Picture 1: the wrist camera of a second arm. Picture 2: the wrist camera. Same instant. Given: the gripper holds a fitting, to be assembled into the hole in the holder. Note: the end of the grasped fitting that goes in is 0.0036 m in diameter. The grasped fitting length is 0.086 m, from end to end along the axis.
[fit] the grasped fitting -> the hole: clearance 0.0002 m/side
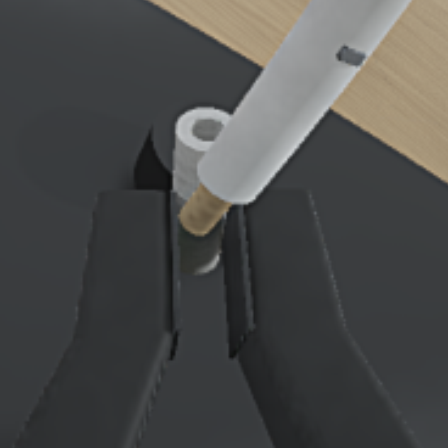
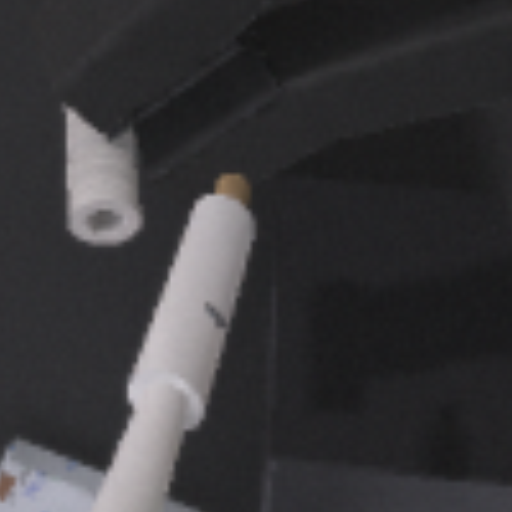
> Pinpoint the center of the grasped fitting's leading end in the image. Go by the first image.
(194, 221)

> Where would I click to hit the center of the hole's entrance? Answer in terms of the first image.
(207, 129)

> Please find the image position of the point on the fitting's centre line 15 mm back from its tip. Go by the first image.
(276, 115)

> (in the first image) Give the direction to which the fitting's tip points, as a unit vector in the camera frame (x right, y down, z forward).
[-0.41, 0.72, 0.56]

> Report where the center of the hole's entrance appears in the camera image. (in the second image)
(104, 222)

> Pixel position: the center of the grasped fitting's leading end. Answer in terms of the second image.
(234, 188)

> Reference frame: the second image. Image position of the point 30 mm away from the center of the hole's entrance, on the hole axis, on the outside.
(113, 478)

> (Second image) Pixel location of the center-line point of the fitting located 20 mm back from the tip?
(198, 302)

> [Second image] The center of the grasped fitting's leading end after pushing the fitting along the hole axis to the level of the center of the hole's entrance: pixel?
(233, 182)

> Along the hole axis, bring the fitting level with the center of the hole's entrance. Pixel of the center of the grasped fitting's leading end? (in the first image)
(193, 226)

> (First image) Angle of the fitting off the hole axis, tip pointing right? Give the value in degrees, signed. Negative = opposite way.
-24

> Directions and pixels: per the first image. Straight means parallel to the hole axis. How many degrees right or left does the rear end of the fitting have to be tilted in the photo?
24° left.

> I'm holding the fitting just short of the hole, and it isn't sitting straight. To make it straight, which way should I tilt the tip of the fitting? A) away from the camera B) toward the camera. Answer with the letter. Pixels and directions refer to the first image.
A

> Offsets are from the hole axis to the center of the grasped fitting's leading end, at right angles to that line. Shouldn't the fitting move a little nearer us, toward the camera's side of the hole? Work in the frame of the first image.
No

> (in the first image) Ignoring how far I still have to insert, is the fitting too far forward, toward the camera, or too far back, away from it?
It's too far forward.

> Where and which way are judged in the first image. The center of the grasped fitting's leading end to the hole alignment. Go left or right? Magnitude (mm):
0 mm

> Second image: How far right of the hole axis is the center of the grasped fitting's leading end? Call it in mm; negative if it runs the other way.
14

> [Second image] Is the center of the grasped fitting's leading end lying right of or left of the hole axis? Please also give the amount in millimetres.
Right, 14 mm

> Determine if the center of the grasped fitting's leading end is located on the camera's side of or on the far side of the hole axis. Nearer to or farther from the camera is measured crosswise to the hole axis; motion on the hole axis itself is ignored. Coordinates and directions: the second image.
Camera's side
